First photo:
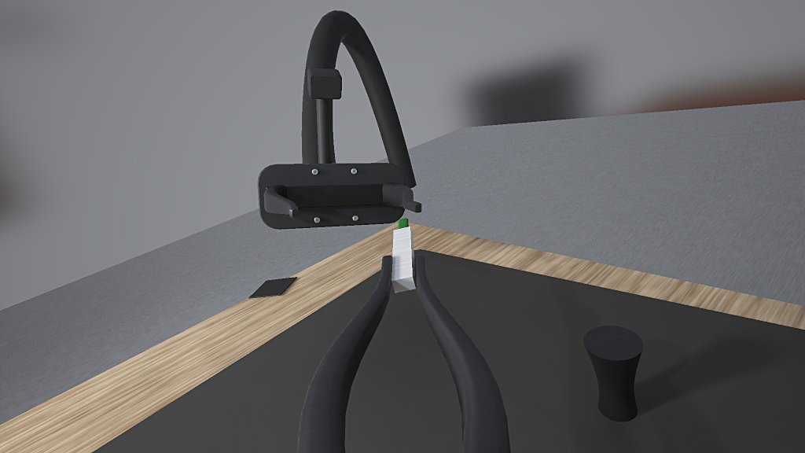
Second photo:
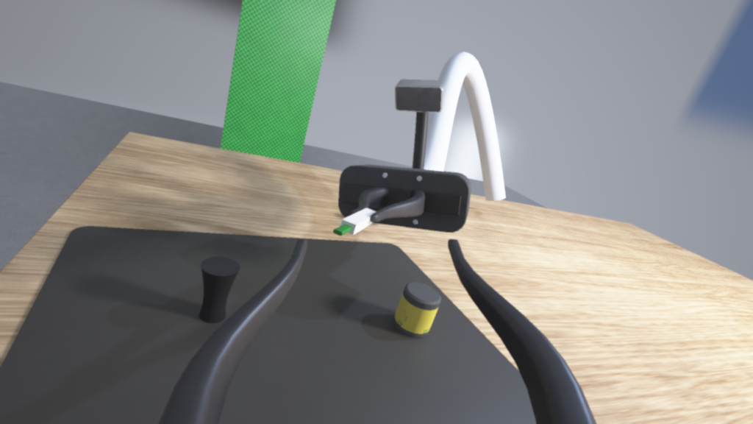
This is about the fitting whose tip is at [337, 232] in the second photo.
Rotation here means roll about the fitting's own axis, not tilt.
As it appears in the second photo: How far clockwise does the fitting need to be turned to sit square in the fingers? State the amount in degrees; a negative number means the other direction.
-14.0

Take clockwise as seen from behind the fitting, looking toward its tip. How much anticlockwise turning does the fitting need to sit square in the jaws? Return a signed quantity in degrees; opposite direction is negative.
-14.0
